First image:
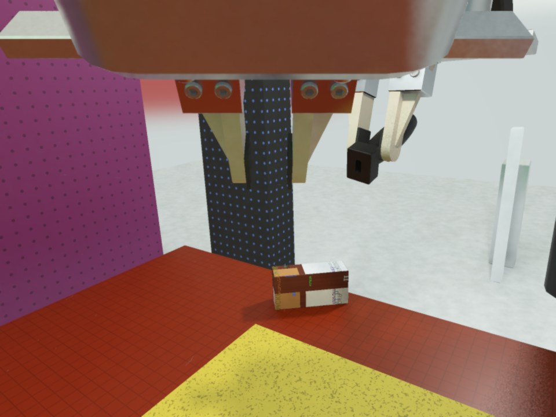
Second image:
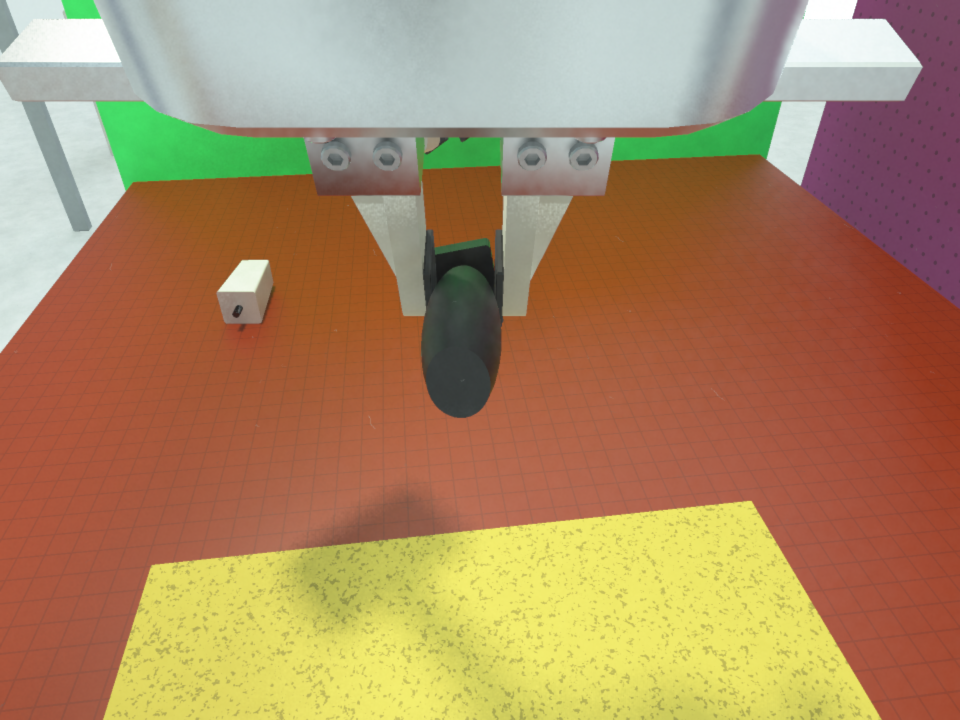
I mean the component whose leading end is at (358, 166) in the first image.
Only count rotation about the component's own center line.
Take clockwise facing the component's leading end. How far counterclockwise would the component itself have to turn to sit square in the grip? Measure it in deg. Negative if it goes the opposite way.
11

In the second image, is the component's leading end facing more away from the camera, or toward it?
away

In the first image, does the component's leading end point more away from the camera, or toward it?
toward

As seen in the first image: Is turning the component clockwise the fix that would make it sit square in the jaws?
no
